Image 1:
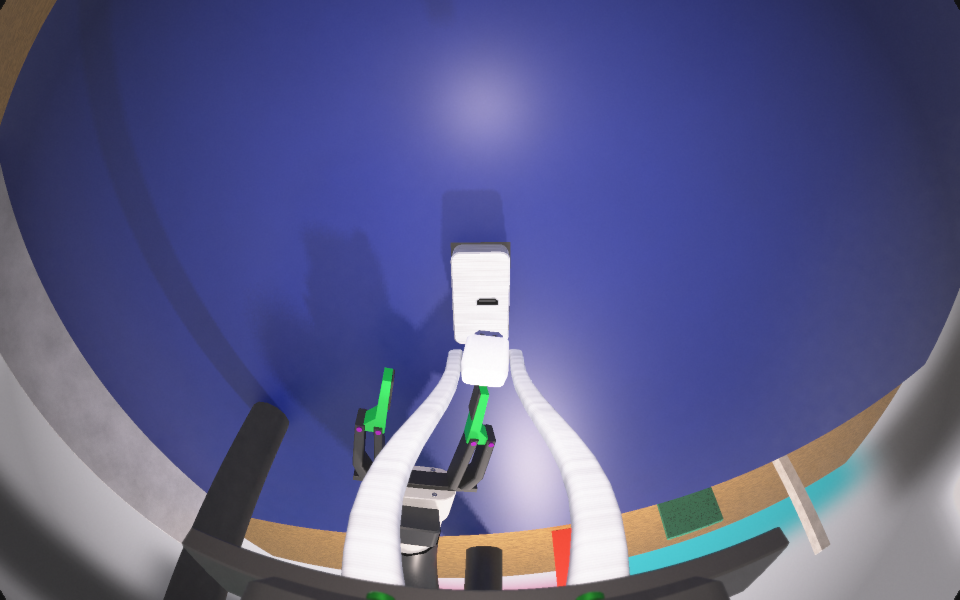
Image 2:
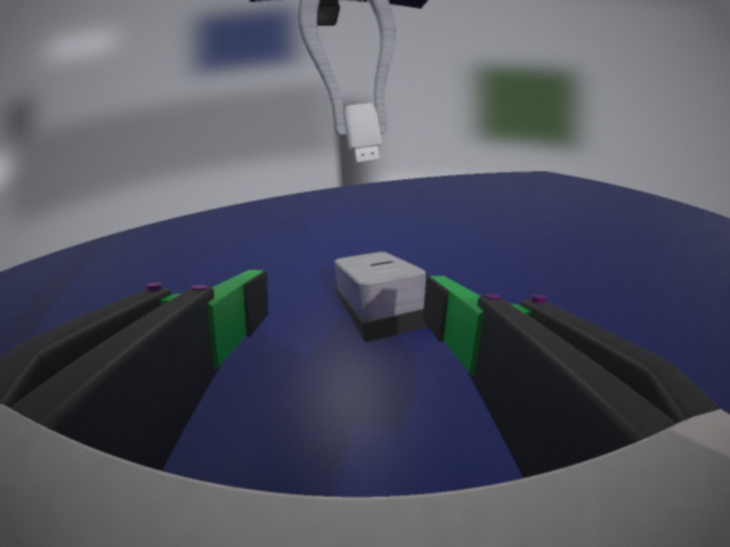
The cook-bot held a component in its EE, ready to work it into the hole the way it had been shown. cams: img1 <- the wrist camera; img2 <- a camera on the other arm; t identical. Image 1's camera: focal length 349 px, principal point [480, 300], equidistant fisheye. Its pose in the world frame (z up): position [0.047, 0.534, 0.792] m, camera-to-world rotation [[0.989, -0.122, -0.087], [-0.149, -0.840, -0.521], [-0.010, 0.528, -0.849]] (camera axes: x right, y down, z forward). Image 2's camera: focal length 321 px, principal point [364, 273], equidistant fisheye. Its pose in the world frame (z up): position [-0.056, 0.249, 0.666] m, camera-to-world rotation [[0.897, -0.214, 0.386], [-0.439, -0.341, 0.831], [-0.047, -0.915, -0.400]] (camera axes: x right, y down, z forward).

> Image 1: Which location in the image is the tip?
[488, 334]

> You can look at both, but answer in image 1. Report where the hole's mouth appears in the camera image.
[487, 301]

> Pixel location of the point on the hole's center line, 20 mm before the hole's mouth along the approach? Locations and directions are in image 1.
[487, 314]

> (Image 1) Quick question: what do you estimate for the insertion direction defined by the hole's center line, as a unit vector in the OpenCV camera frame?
[0.01, -0.39, 0.92]

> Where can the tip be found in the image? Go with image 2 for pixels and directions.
[367, 161]

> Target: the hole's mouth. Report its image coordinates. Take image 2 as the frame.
[381, 263]

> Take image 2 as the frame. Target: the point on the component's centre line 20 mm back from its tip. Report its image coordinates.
[362, 129]

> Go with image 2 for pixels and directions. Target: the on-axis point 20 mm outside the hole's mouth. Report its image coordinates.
[379, 231]

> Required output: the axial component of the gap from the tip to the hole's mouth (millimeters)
63.5

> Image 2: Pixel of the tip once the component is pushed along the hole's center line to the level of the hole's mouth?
[377, 260]

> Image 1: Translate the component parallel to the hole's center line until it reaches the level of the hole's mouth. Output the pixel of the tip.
[487, 288]

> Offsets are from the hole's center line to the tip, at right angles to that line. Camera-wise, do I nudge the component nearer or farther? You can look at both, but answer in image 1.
farther

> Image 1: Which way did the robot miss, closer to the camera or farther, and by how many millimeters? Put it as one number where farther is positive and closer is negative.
-9.4 mm

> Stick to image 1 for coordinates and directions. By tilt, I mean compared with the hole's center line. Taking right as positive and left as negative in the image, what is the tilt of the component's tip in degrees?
4°

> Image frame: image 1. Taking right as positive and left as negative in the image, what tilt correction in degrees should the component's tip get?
-4°

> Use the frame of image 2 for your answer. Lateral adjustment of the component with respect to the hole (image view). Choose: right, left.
Right
